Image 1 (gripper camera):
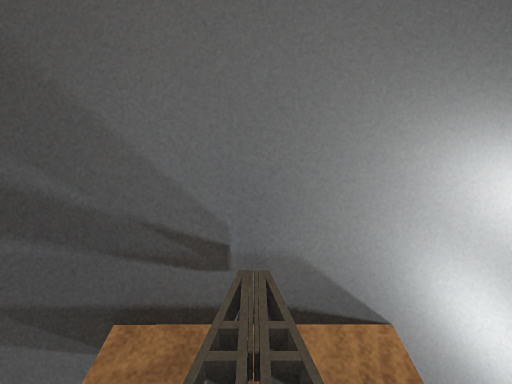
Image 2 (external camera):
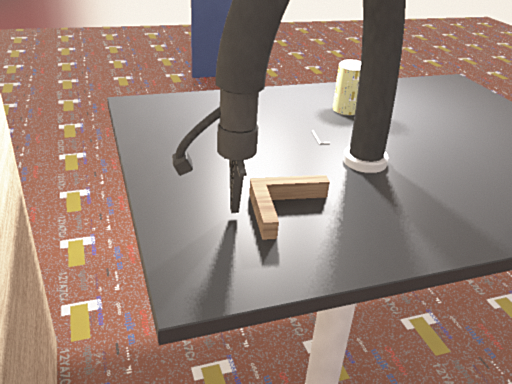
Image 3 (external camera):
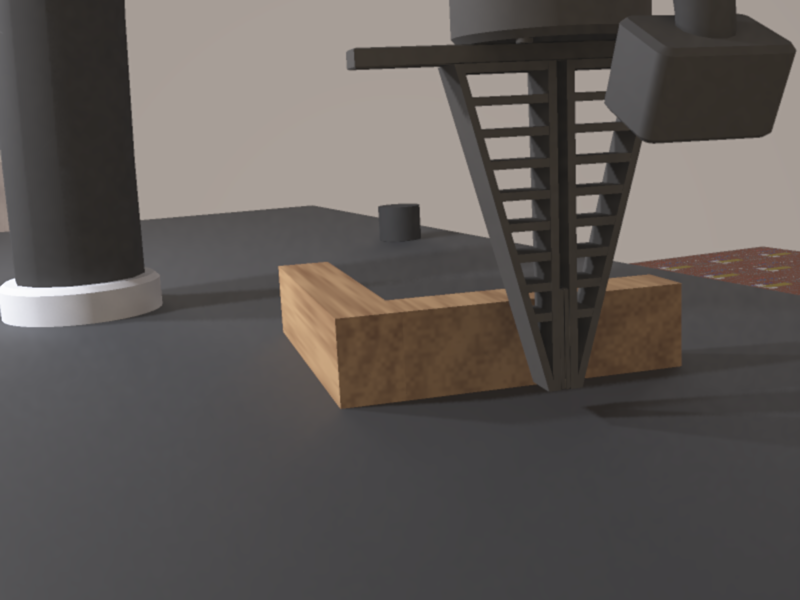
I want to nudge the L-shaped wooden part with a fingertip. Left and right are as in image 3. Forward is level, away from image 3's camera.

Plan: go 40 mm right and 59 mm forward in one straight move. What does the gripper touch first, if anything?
The L-shaped wooden part
